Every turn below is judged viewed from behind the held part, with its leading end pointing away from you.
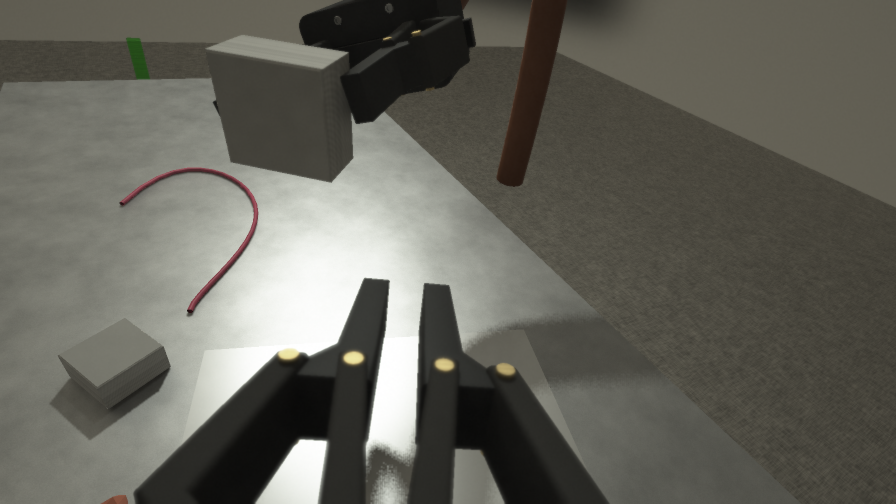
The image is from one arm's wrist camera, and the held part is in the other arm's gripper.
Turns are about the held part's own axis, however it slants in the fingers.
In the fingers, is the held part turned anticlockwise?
Yes
